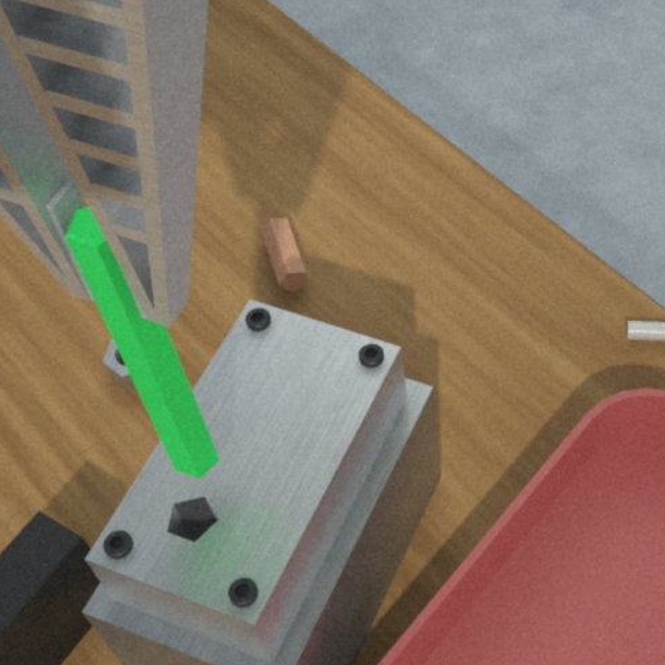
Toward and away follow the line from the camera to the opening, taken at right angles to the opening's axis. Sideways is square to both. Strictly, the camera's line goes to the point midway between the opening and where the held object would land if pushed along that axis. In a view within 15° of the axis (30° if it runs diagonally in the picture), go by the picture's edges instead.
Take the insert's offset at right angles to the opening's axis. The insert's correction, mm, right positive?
-6 mm
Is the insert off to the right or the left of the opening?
It's off to the right.
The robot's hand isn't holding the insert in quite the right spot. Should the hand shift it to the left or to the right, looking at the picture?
It should shift it to the left.
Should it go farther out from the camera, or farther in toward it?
Farther in toward the camera, 6 mm.
